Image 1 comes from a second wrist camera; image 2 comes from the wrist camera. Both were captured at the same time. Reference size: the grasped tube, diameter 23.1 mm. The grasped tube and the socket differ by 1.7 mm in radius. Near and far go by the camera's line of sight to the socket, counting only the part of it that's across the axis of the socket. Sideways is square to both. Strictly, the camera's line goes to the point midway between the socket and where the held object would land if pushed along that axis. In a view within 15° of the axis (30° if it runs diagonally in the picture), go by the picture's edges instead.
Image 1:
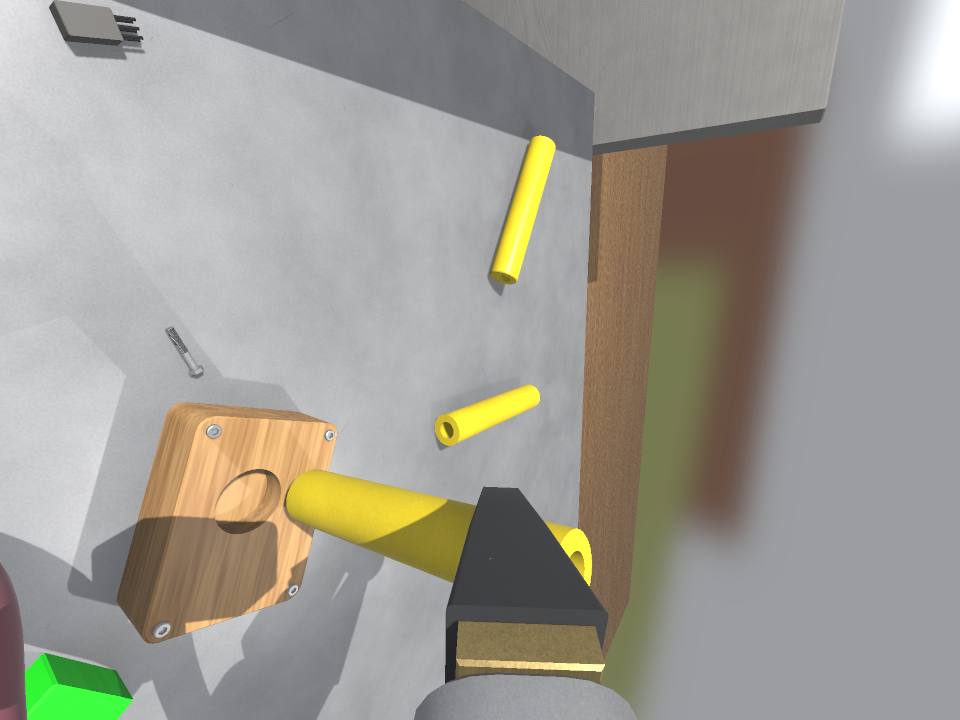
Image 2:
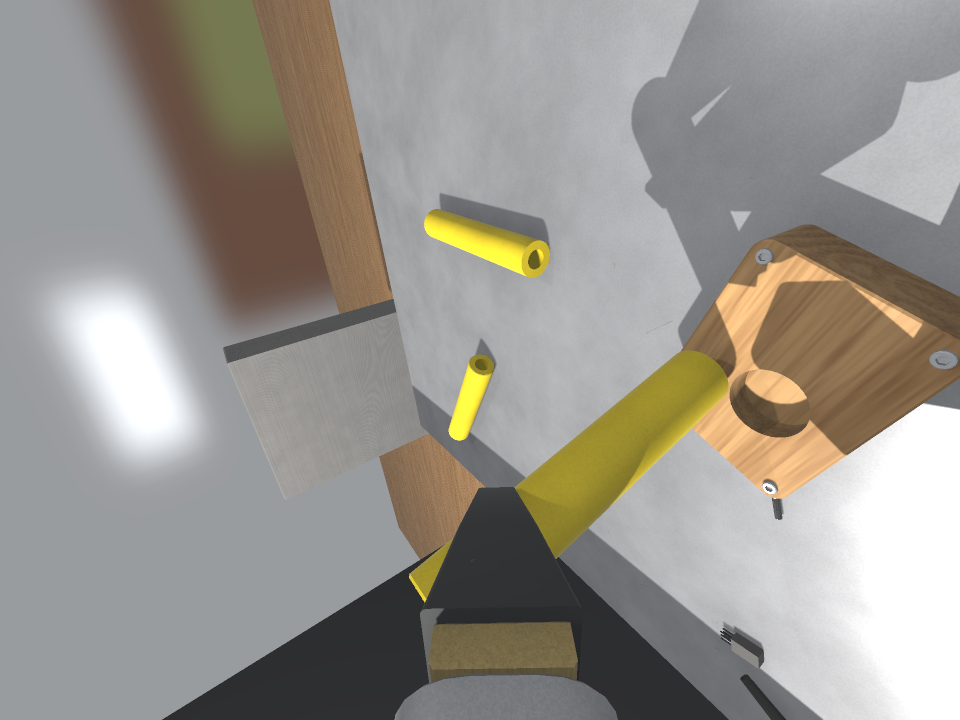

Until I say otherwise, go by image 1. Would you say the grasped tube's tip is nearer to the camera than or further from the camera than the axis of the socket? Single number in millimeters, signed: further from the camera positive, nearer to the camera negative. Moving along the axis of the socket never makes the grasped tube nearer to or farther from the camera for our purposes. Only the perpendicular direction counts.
18.1

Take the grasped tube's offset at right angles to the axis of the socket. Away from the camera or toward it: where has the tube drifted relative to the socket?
Away from it

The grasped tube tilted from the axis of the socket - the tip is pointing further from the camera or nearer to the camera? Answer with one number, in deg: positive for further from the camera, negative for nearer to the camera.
9

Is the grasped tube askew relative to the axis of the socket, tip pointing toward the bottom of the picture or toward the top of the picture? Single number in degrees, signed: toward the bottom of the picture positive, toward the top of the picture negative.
5
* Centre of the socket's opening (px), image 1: [249, 501]
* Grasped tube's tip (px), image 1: [312, 496]
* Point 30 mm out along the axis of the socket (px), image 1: [291, 527]
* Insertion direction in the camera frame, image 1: [-0.82, -0.14, 0.56]
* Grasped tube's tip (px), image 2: [697, 376]
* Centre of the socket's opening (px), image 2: [767, 403]
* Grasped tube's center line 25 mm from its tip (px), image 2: [658, 411]
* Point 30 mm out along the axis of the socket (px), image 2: [721, 438]
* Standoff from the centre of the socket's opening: 9.0 mm
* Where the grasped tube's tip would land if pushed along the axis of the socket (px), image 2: [711, 368]
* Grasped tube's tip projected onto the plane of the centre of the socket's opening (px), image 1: [300, 489]

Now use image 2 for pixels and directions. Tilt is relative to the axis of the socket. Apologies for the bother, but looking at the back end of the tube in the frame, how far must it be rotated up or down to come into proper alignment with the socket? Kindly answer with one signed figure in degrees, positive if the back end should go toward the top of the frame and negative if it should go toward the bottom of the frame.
+7°

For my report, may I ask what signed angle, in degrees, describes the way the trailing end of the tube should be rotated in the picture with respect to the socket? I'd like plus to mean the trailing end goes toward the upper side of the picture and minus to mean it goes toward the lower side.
+7°
